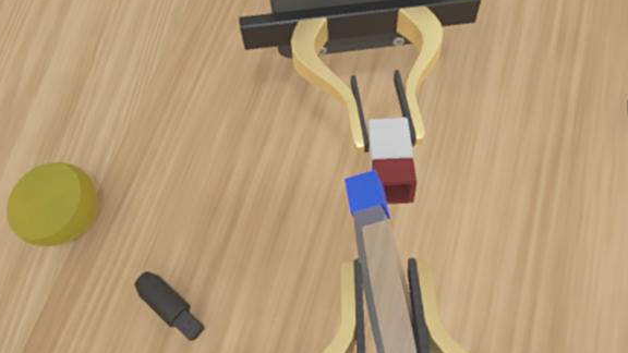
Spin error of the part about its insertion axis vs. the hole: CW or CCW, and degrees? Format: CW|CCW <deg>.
CCW 16

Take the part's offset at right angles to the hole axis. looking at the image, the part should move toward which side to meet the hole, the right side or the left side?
the right side

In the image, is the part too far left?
Yes

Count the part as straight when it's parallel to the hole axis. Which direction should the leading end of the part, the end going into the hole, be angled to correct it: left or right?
right

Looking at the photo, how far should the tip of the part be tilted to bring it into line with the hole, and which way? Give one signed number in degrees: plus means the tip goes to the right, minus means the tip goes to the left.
7°

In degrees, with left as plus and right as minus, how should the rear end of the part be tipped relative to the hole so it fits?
+7°

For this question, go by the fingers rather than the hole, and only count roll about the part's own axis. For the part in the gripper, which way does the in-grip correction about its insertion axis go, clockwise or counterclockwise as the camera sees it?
clockwise

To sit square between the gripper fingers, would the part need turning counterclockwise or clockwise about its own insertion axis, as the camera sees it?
Clockwise

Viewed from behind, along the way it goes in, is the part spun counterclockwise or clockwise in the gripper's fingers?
counterclockwise

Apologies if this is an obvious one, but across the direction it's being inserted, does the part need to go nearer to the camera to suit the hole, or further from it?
further

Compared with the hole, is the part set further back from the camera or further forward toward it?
Further forward
